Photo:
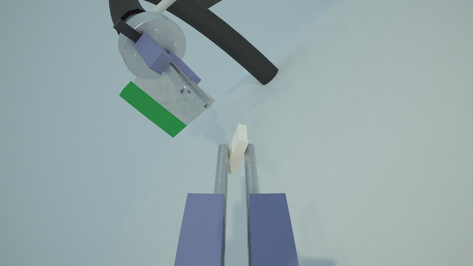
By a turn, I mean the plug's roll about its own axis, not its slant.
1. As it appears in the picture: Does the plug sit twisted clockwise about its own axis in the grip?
Yes
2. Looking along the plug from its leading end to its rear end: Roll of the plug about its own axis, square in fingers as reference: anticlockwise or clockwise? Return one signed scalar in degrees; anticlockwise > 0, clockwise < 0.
18
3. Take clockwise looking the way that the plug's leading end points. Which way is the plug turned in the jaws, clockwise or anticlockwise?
Clockwise
